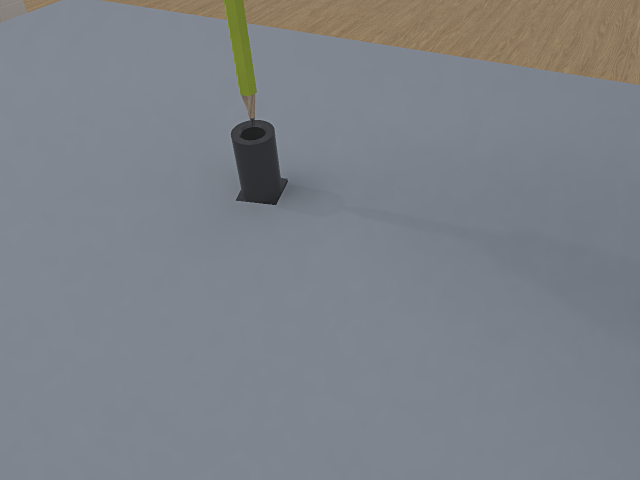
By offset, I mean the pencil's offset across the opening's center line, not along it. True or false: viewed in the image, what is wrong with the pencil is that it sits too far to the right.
True
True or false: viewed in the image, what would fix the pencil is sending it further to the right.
False
